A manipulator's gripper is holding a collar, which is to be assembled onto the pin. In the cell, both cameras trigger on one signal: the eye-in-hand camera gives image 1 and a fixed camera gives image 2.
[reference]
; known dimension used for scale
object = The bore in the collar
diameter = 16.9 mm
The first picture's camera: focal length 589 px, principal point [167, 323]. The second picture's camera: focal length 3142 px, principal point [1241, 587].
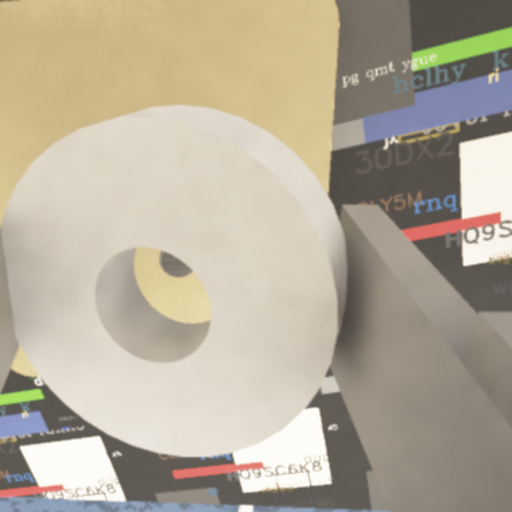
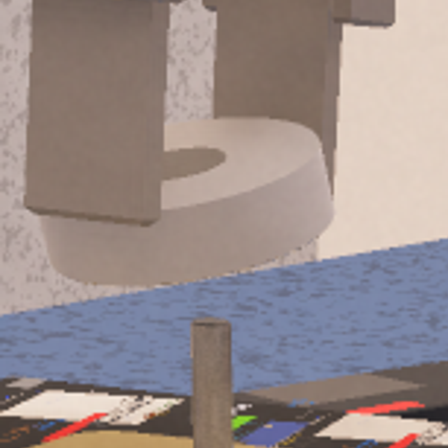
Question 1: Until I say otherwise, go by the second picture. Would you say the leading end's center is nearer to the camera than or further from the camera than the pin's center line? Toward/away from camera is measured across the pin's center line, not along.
Further
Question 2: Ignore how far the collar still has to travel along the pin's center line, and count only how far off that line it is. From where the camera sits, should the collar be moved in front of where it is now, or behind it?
in front
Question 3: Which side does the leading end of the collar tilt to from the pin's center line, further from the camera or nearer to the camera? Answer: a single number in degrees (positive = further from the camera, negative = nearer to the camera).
10
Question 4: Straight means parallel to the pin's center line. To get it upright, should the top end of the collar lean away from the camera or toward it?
away
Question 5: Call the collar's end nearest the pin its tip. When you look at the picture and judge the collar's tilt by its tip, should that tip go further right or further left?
The tip should go further left.
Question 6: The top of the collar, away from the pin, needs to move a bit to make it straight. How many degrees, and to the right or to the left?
11° to the right
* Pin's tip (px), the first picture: [177, 261]
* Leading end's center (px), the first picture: [184, 273]
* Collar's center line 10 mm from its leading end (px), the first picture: [160, 298]
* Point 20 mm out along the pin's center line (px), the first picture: [164, 316]
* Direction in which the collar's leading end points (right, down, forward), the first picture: [0.36, -0.42, 0.83]
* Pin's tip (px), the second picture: [210, 320]
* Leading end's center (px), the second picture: [194, 235]
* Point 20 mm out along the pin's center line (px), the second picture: [208, 207]
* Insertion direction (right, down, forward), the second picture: [-0.06, 0.97, 0.25]
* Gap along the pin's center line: 14.4 mm
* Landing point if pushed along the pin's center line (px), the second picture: [195, 315]
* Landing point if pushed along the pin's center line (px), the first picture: [192, 237]
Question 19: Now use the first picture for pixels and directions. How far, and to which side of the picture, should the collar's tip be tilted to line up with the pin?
15° to the left
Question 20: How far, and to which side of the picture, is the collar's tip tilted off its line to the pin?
15° to the right
